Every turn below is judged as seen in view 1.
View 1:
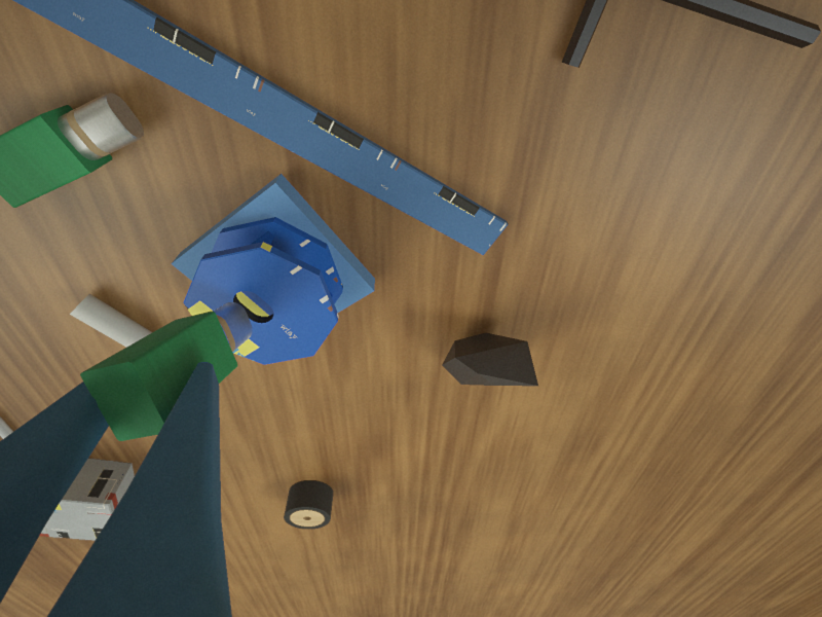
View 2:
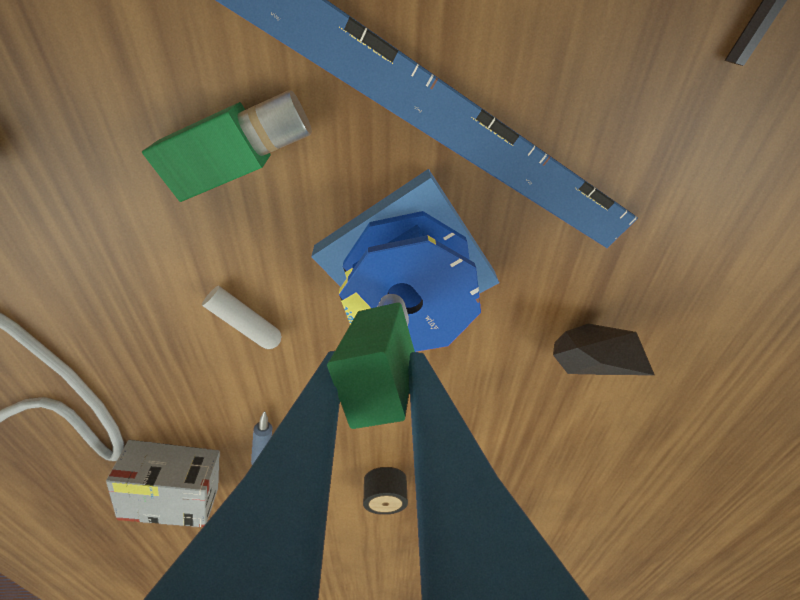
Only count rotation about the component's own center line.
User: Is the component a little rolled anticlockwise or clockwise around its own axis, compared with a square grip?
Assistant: Anticlockwise

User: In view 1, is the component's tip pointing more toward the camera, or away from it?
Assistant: Away

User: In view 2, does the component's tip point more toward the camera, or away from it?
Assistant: Away

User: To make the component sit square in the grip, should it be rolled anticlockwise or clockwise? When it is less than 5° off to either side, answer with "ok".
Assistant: Clockwise
